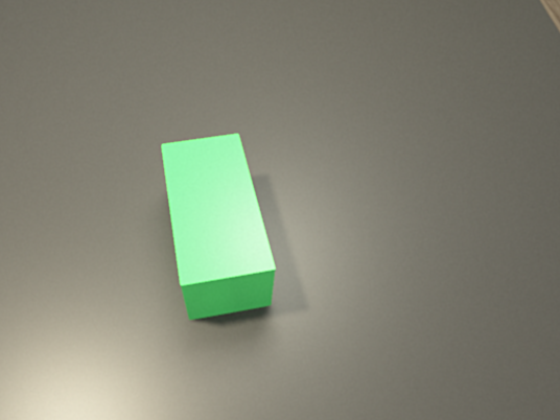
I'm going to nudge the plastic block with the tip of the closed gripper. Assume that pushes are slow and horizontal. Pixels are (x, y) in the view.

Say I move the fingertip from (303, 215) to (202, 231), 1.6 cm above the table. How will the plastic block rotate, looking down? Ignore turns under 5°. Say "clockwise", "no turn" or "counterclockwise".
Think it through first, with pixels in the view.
In the view, it goes mostly left.
The center of mass is at (214, 222). Projected to the push's height, it's at (215, 229).
The push's line passes through the center of mass.
Pushing left, through the center of mass, slides it with almost no turn.
Answer: no turn
